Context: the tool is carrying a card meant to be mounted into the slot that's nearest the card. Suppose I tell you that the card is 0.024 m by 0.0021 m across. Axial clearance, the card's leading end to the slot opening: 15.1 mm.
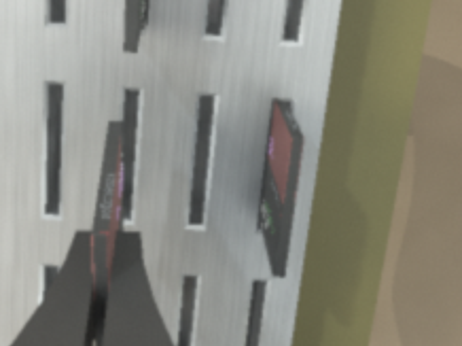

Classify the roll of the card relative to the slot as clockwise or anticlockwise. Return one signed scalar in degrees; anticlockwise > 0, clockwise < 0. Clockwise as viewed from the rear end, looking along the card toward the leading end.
+3

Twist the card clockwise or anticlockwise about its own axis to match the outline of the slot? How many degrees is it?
3° clockwise

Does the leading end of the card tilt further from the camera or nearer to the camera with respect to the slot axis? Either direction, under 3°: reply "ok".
nearer

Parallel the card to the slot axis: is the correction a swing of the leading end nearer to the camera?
no

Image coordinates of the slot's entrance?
(127, 158)

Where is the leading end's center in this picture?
(116, 187)

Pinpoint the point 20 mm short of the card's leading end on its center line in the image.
(108, 258)

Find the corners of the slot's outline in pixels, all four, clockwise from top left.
(123, 90), (139, 91), (131, 221), (116, 220)

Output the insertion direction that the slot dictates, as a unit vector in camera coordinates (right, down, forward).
[-0.01, -0.36, 0.93]

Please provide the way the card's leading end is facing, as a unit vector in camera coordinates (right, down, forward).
[-0.01, -0.51, 0.86]

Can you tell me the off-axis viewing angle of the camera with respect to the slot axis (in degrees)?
19

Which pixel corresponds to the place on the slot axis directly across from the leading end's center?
(122, 188)

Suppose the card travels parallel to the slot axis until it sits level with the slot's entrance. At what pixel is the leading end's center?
(122, 156)

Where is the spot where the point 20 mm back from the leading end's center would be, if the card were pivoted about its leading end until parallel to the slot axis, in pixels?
(107, 239)

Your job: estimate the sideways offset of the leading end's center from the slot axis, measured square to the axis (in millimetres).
1.0
